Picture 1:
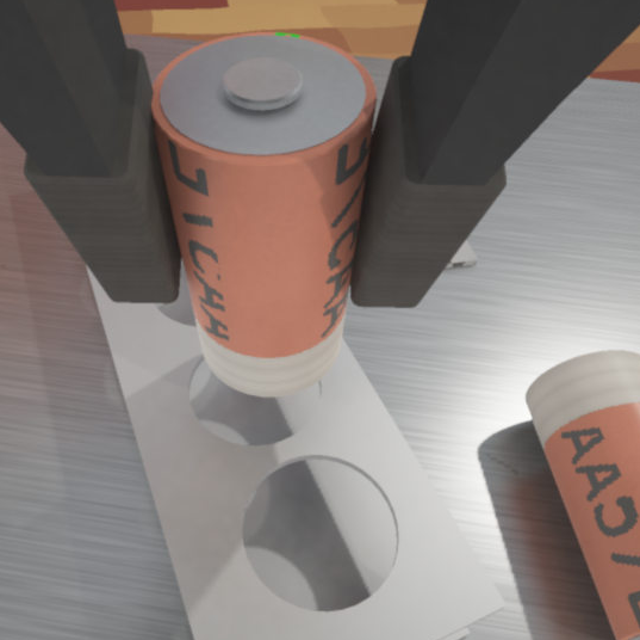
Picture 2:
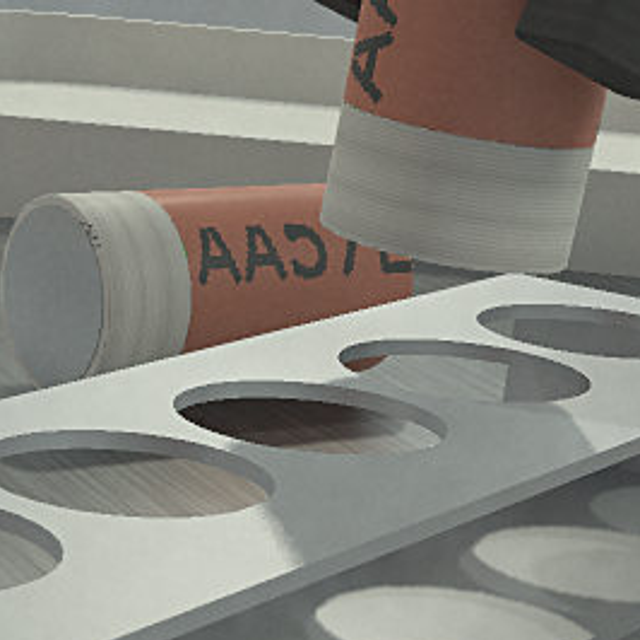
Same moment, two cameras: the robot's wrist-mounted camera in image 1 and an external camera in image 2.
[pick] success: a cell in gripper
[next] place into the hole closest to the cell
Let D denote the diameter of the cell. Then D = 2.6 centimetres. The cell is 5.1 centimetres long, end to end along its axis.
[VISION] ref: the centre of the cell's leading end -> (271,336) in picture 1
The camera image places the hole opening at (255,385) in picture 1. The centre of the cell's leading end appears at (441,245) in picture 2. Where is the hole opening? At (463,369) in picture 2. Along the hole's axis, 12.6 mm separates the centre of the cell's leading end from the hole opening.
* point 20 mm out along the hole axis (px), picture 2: (489,178)
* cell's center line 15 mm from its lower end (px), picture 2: (473,100)
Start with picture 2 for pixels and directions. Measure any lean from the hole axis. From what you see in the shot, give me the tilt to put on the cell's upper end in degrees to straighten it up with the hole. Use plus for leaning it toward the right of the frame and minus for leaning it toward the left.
-4.5°
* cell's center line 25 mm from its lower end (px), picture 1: (267,241)
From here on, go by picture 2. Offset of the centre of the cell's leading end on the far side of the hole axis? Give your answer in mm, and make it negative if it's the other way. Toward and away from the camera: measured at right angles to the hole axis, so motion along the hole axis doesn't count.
1
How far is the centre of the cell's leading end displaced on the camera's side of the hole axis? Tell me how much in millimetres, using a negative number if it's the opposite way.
-1
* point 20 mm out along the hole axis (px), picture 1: (254,321)
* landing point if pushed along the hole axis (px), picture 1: (269,374)
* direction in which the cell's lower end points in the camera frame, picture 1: [0.01, 0.58, 0.82]
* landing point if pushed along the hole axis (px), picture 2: (426,363)
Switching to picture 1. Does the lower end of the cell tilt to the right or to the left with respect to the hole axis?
right
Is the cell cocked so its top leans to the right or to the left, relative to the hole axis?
left
